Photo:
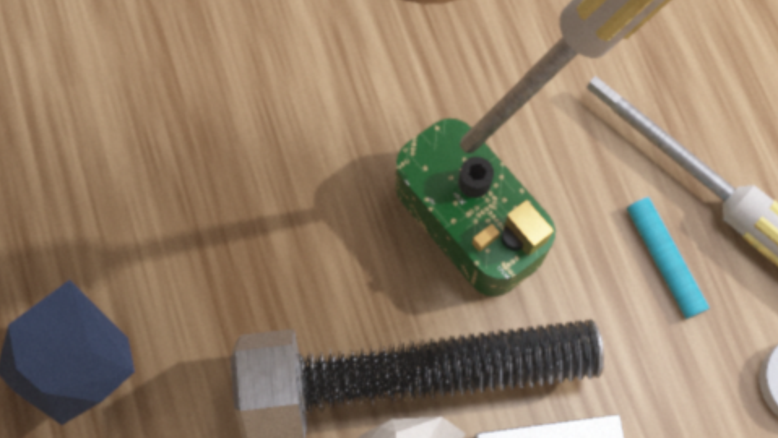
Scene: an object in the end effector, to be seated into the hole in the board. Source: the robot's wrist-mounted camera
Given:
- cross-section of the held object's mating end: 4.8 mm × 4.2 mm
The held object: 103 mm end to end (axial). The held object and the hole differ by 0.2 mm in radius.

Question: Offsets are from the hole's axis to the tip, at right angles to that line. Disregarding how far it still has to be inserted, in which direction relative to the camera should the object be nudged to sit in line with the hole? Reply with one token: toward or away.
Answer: toward
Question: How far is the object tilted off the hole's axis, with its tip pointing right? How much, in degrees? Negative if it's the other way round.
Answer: -20
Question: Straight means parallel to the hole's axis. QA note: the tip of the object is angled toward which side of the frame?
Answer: Left
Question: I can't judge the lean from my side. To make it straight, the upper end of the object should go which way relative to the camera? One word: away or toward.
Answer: toward
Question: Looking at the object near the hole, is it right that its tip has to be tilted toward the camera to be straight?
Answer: No
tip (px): (467, 145)
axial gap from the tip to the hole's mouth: 6.2 mm
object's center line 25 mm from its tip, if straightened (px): (477, 95)
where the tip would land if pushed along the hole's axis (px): (465, 156)
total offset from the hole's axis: 5.3 mm
